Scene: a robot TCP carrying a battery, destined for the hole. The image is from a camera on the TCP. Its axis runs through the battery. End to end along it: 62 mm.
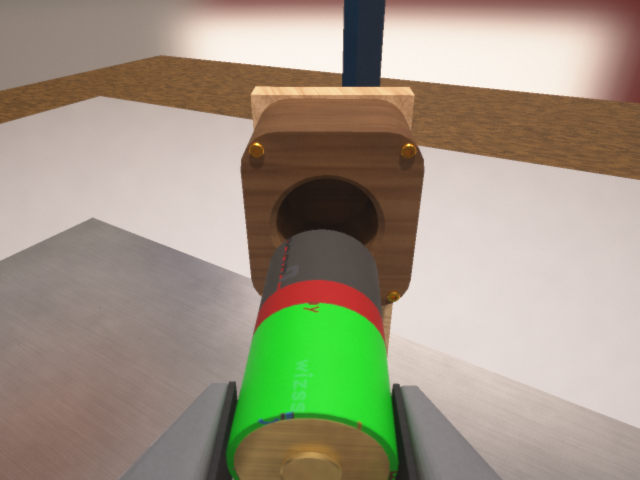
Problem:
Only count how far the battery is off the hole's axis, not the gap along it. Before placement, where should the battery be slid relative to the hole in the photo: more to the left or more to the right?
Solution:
It should be slid more to the right.
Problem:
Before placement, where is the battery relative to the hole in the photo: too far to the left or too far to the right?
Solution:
It's too far to the left.
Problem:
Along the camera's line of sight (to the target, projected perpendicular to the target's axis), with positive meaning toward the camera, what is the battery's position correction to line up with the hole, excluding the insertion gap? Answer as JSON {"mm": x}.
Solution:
{"mm": 7.4}
